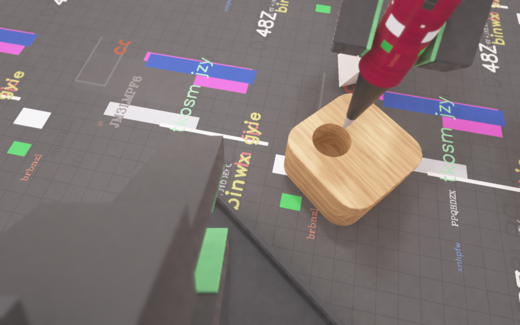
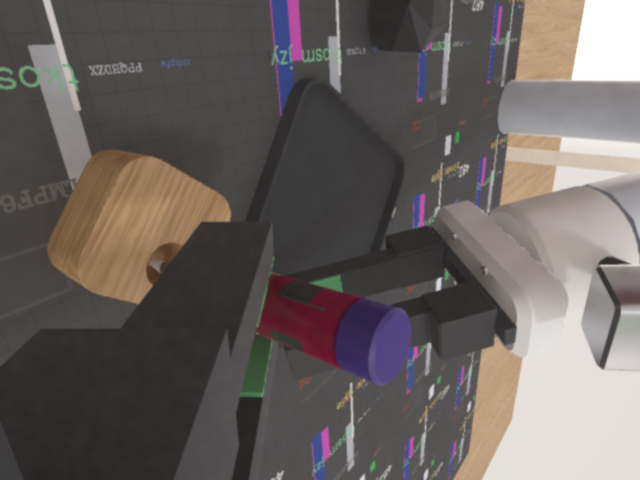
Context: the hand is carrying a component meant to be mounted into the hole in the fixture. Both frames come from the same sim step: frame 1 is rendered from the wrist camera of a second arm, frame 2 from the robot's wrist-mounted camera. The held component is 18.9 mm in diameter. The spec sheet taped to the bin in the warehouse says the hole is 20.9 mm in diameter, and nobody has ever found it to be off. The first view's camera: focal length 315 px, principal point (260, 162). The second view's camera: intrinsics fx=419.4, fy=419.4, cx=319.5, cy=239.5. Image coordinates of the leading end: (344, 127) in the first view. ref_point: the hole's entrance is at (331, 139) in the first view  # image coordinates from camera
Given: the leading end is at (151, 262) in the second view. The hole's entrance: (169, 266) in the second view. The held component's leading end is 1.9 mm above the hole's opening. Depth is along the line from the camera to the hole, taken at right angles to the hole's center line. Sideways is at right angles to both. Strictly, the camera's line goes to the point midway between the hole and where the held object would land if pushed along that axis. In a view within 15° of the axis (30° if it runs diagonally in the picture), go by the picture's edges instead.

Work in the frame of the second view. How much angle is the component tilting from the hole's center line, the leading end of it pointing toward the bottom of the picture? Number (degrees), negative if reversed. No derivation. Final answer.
3
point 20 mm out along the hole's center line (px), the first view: (340, 118)
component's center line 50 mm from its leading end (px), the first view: (386, 60)
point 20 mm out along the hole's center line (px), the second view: (196, 279)
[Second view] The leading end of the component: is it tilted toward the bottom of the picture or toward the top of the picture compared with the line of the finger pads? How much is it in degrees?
down, 6°
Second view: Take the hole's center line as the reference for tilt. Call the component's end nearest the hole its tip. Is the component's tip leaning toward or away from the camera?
It's leaning away from the camera.
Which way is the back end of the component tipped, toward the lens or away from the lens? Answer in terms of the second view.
Toward the lens
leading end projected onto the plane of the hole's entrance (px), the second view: (149, 261)
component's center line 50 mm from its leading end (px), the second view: (228, 289)
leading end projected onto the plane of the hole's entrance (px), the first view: (343, 129)
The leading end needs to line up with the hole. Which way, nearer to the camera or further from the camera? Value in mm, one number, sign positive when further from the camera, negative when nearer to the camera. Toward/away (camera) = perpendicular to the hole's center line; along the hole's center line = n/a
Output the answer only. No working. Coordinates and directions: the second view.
9.5
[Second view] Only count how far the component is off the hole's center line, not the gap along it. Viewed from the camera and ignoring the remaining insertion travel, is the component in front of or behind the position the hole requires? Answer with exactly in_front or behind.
in_front
